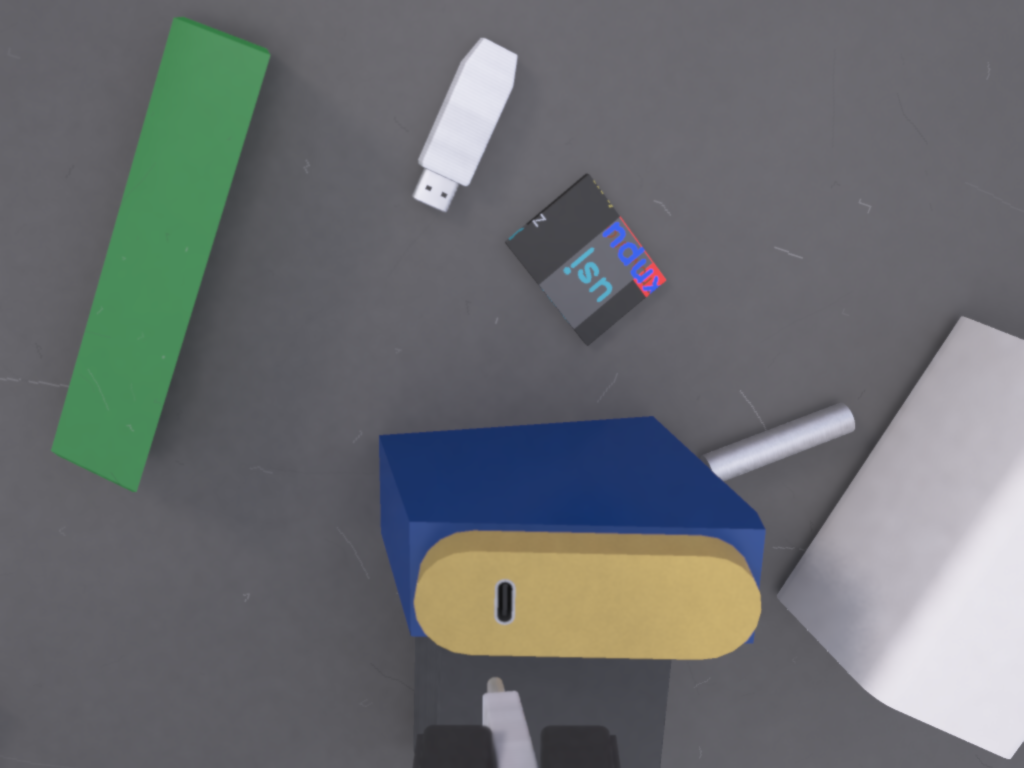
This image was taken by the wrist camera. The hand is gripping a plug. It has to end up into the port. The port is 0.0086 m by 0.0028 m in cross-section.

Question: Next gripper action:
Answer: Tilt the plug's tail end 8.1° left and 5.1° away from the camera, pivoting on its leading end. Move the plug 1.2 mm right and 4.8 mm towards the camera. Then guide it straight in.

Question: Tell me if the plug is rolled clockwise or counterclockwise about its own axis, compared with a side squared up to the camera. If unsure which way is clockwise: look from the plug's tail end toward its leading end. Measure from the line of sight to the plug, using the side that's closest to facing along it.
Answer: clockwise
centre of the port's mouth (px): (504, 602)
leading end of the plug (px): (495, 699)
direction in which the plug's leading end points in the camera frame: [-0.14, -0.23, 0.96]
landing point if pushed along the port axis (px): (497, 624)
